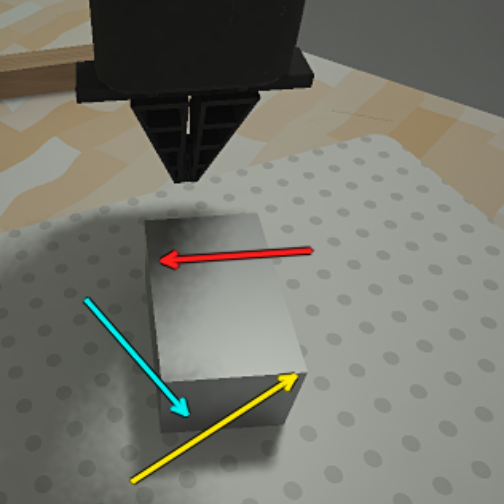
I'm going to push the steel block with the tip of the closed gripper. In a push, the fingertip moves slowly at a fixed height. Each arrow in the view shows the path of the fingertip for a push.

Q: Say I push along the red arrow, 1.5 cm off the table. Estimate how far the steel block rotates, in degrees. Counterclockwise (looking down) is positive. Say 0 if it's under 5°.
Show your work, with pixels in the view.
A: The push goes from (309, 250) to (162, 260).
In the view, it goes mostly left.
The center of mass is at (211, 318). Projected to the push's height, it's at (210, 324).
The push's line passes above the center of mass.
Pushing left, above the center of mass, turns it counterclockwise.
Answer: 51
